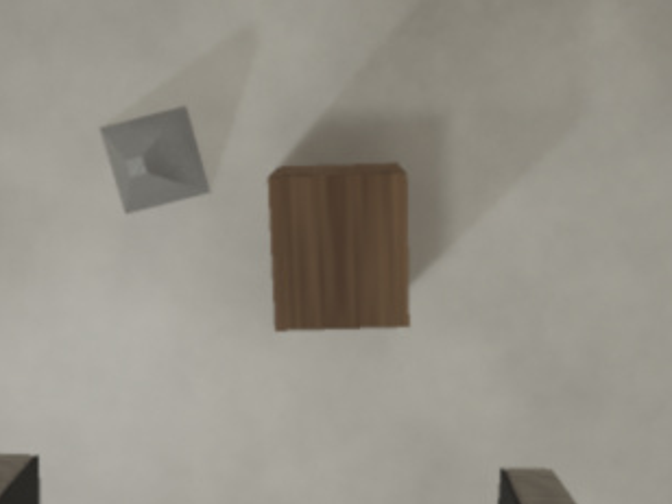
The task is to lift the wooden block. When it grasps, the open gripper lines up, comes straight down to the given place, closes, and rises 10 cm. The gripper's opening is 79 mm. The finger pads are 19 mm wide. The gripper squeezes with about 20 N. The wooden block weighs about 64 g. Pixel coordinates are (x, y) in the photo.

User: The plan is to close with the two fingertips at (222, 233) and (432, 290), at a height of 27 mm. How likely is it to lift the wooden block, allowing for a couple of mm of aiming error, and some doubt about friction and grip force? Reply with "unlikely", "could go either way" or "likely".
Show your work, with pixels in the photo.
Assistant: Way in: clear.
The fingers overlap it by 16 mm from their tips.
Width at the pads: 51 mm
Once gripped, the pads press on it about 10° from head-on.
Weight: about 64 g
Center of mass: (339, 242), 8 mm horizontally from the middle of where it's gripped
The pads can hold that.
Answer: likely
